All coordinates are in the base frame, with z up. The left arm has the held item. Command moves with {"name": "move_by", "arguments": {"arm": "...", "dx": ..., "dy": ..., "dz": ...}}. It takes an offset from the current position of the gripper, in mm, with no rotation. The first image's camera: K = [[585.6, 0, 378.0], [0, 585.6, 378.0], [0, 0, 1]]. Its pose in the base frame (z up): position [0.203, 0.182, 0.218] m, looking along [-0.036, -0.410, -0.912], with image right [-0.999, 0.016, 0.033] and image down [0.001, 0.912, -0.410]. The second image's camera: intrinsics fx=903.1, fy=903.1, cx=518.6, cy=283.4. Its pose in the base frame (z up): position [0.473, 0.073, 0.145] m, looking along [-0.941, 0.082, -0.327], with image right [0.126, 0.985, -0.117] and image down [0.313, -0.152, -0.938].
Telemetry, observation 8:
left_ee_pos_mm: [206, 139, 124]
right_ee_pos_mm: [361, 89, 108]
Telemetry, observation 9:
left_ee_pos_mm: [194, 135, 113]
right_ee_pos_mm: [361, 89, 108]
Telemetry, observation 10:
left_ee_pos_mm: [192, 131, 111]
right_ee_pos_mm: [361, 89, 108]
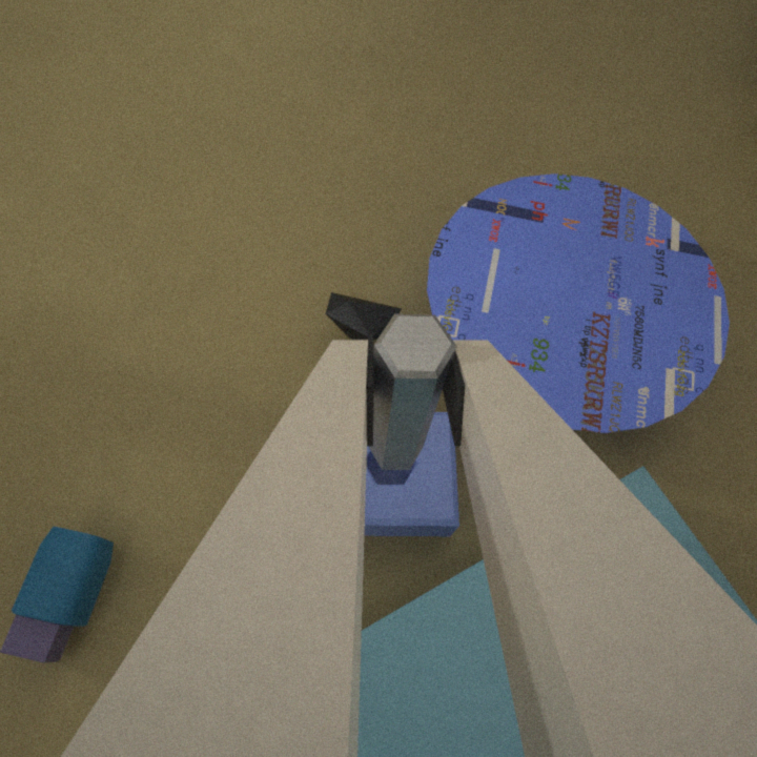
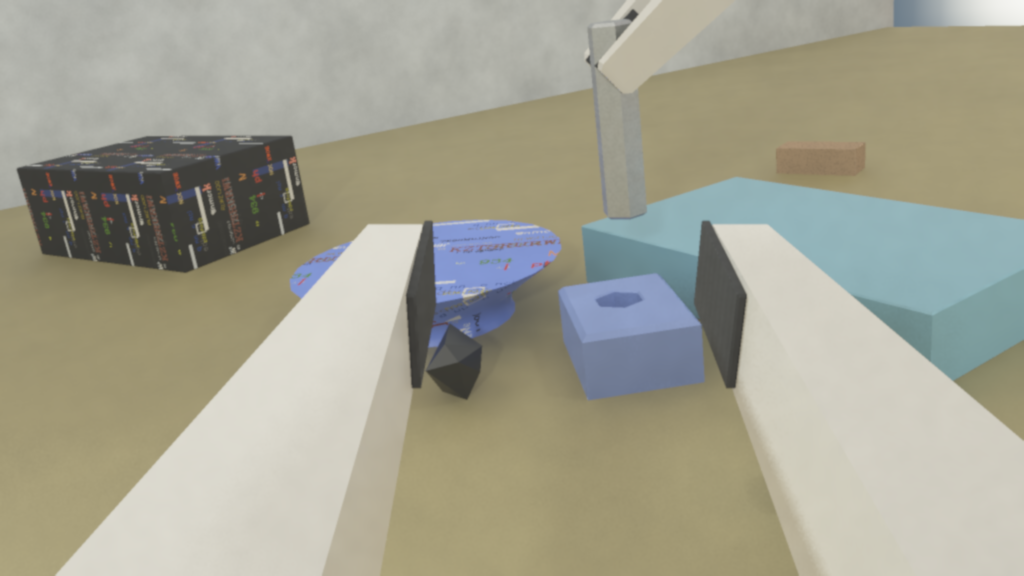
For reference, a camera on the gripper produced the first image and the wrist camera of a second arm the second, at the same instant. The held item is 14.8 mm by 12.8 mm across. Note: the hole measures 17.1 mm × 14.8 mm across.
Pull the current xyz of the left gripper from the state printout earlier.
[192, 131, 111]
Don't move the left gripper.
{"name": "move_by", "arguments": {"arm": "left", "dx": 0, "dy": 0, "dz": 0}}
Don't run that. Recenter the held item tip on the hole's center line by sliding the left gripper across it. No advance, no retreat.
{"name": "move_by", "arguments": {"arm": "left", "dx": 0, "dy": -4, "dz": 0}}
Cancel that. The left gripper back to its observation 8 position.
{"name": "move_by", "arguments": {"arm": "left", "dx": 14, "dy": 8, "dz": 13}}
